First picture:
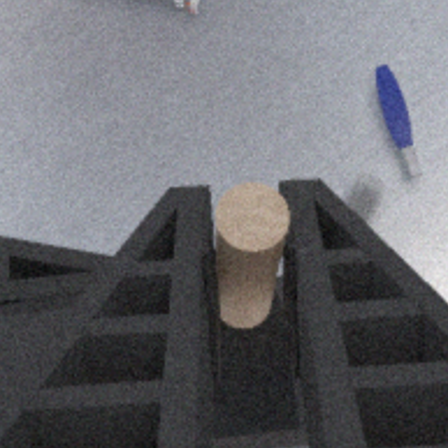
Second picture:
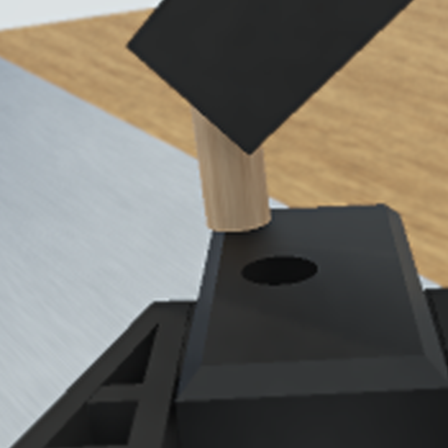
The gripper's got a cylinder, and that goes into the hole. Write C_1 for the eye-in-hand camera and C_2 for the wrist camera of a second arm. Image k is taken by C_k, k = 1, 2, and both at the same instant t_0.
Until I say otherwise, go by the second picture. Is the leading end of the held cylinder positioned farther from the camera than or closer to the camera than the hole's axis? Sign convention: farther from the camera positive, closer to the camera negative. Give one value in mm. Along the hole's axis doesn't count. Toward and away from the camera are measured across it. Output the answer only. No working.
+15.3
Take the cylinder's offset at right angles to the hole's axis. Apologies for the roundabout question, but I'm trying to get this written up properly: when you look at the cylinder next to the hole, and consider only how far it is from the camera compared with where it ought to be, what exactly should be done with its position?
Move it closer to the camera
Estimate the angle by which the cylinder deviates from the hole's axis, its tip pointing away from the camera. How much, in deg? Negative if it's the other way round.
-2
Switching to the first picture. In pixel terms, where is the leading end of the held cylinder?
[243, 301]
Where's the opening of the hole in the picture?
[136, 349]
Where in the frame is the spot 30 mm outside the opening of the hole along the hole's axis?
[104, 304]
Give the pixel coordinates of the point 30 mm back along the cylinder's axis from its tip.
[251, 228]
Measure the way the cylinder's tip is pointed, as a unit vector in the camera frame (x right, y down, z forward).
[-0.04, 0.36, 0.93]
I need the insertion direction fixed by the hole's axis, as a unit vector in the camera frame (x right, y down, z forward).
[-0.01, 0.30, 0.95]
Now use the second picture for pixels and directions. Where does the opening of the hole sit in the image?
[279, 270]
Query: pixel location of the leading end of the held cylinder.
[238, 221]
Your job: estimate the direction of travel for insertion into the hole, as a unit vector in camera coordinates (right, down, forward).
[0.03, 0.92, 0.38]
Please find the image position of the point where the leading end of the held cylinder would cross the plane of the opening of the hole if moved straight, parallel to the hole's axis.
[239, 225]
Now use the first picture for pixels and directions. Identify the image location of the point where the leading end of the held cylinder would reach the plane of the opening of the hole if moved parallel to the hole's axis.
[243, 301]
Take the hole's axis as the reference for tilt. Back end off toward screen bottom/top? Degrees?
Toward screen top, 3°
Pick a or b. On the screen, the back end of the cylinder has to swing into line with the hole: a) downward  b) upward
a
